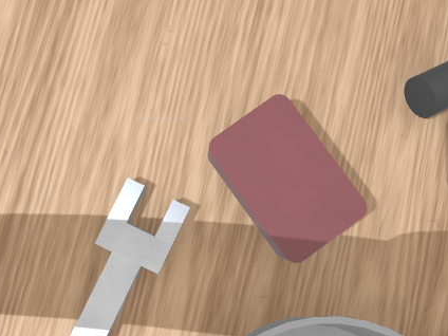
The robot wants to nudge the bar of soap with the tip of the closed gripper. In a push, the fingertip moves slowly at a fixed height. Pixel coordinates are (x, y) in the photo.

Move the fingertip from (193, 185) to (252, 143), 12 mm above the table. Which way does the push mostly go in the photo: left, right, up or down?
right

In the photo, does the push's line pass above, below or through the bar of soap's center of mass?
Above it

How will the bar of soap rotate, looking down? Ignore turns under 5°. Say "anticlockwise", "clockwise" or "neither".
clockwise
